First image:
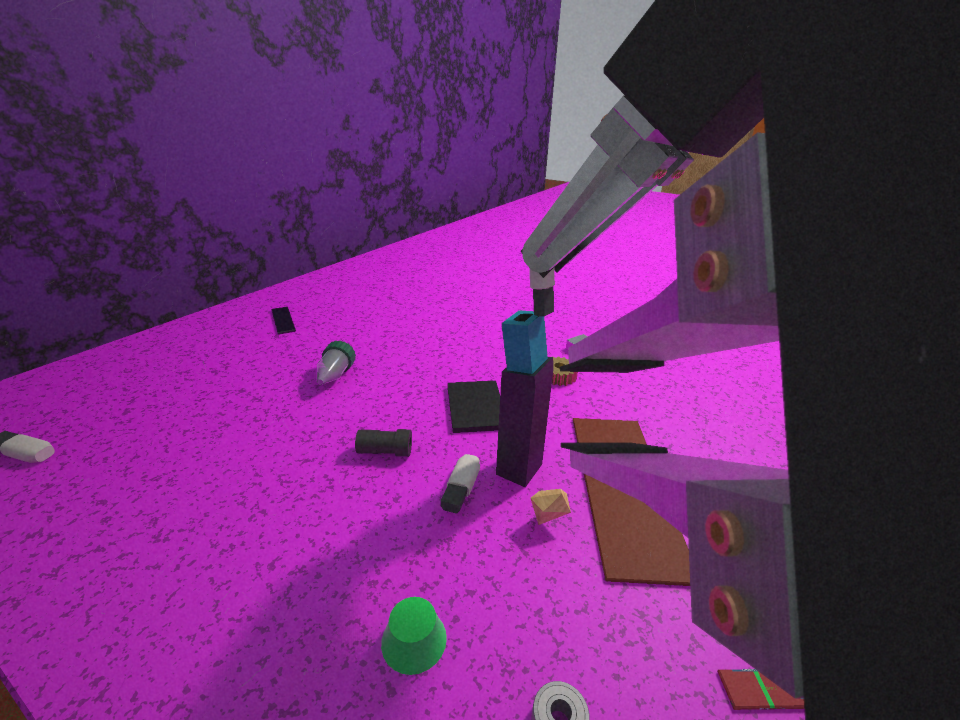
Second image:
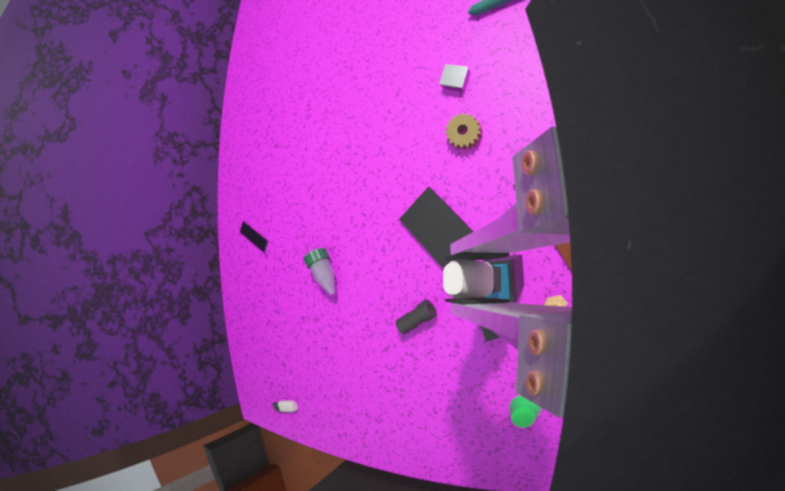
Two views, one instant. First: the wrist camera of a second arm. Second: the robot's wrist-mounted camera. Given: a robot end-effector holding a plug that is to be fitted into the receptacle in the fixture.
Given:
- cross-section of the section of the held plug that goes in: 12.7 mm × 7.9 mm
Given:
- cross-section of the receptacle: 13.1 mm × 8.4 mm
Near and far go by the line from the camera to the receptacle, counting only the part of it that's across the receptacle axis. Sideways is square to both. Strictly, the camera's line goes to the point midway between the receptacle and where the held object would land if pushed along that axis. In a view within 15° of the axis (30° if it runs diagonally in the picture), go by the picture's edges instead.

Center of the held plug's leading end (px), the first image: (543, 313)
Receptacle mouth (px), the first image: (522, 317)
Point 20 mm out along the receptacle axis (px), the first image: (519, 284)
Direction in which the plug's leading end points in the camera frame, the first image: [0.07, 0.95, 0.31]
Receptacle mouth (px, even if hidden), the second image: (476, 290)
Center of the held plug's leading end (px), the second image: (494, 279)
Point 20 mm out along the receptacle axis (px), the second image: (460, 296)
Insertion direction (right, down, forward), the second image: [0.61, -0.03, 0.79]
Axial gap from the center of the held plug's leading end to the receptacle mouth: 0.09 cm
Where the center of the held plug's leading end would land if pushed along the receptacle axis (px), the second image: (494, 279)
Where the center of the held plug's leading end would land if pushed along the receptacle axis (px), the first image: (543, 315)
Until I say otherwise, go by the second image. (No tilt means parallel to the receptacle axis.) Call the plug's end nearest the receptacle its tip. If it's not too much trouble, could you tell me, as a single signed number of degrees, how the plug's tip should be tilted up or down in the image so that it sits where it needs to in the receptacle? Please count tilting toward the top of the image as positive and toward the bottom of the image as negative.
+7°
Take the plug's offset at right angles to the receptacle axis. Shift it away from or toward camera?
Away
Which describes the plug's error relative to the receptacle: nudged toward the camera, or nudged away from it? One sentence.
It's nudged toward the camera.
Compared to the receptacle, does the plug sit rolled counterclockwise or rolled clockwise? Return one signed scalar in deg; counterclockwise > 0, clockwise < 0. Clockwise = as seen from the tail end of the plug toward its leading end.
-1
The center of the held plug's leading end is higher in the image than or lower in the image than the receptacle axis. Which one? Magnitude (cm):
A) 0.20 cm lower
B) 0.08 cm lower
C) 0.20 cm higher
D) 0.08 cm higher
C
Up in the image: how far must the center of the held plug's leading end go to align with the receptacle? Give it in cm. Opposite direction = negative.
-0.20
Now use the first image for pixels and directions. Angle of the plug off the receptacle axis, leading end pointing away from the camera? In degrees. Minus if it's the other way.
-7
